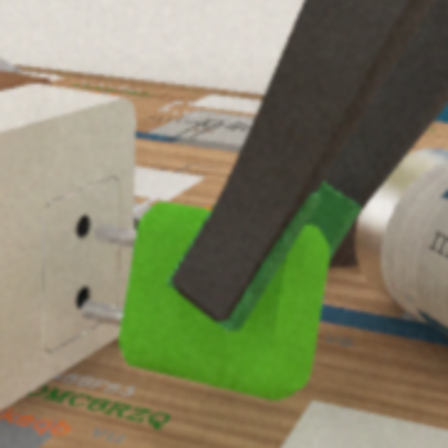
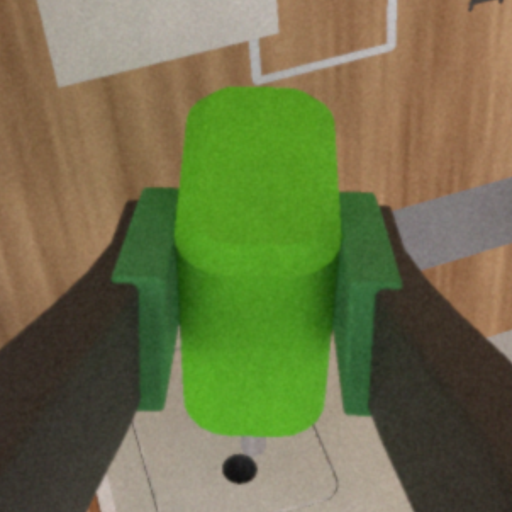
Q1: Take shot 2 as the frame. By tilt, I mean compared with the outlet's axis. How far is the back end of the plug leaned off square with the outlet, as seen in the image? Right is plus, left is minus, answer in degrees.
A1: -1.9°
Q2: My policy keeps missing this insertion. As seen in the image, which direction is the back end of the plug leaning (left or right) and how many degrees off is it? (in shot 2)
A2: Left, 1.9 degrees
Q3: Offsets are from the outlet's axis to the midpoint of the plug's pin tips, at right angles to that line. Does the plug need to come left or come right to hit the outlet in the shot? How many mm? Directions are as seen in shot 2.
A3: Left, 5 mm
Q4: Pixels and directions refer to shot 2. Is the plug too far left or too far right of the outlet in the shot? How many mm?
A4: Right, 5 mm
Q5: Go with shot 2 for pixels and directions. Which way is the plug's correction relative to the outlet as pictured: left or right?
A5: Left
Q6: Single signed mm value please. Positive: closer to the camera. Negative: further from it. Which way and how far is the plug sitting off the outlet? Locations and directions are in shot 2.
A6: -1
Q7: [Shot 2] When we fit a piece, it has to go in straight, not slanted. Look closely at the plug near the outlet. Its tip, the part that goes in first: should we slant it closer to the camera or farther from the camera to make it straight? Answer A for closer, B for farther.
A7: A
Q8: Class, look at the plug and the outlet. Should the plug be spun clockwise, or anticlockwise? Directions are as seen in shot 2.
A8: anticlockwise
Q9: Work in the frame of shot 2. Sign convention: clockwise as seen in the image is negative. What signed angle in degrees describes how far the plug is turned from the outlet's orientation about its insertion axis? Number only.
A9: -19.0
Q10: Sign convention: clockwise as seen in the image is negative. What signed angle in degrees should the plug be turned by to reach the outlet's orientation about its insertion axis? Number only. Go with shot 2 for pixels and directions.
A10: 19.0
